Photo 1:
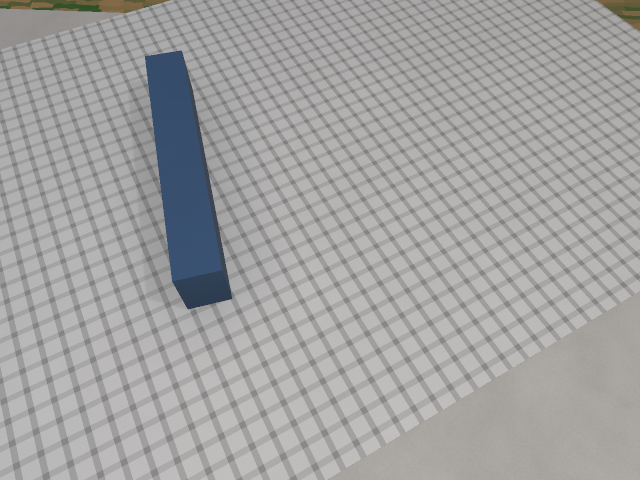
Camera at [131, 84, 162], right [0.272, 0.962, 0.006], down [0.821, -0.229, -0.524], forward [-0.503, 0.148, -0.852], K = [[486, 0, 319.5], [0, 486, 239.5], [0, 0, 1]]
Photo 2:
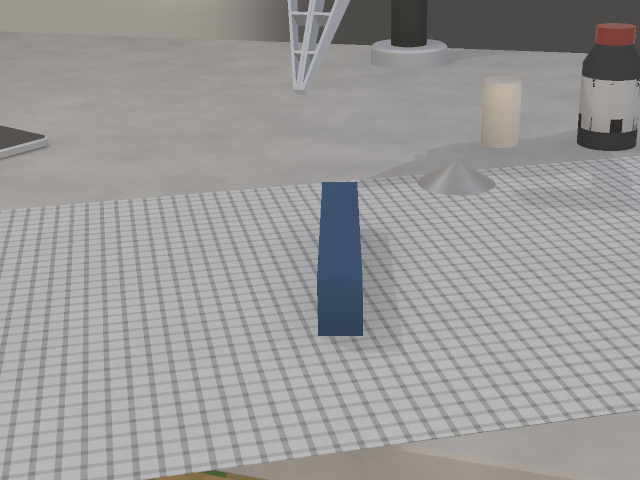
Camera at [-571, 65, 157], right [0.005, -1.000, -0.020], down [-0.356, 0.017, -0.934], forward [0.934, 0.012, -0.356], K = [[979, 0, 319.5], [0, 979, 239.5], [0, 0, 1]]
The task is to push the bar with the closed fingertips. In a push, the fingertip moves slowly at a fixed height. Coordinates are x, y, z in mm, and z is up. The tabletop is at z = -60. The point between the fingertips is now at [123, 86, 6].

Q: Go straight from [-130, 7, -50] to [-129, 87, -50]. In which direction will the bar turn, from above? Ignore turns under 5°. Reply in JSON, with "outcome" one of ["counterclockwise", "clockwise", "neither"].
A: {"outcome": "clockwise"}
